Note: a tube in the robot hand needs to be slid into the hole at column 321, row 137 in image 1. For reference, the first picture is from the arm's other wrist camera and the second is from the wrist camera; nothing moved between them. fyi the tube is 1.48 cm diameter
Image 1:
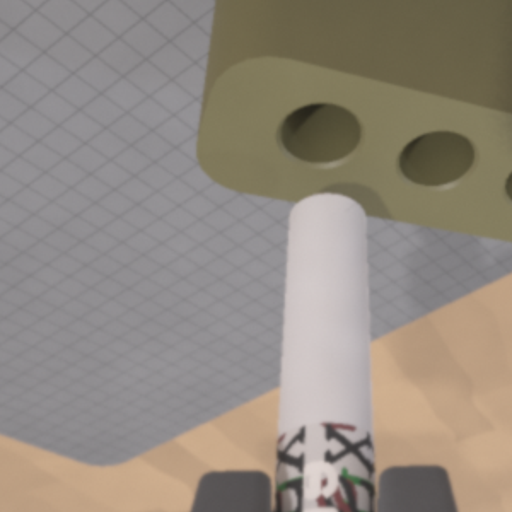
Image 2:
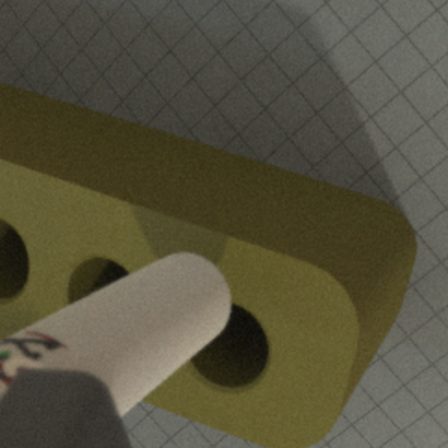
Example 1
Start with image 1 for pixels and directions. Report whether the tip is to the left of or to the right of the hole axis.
Right

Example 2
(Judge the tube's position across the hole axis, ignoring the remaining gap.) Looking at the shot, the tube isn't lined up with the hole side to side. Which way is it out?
Right

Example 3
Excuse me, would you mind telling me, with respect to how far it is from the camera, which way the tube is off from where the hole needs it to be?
Too far from the camera

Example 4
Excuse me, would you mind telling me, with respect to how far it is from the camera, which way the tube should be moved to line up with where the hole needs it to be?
Nearer the camera

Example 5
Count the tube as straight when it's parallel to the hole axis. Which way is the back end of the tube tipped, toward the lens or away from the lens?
Away from the lens

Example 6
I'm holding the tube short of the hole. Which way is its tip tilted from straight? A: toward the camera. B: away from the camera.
A

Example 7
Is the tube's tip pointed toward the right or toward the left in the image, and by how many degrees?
Toward the right, 2.5°
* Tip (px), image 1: x=327, y=214
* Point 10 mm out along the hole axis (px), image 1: x=322, y=173
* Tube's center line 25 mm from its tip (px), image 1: x=326, y=326
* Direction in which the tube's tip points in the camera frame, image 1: [-0.06, -0.73, 0.68]
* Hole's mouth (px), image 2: x=224, y=346
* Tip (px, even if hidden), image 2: x=189, y=297
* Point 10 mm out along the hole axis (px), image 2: x=201, y=367
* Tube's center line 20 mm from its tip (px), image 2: x=135, y=332
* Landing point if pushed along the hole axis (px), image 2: x=213, y=281
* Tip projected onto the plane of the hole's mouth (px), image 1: x=326, y=179

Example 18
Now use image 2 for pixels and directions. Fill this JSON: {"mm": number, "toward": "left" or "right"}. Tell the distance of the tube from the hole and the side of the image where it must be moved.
{"mm": 0.9, "toward": "right"}
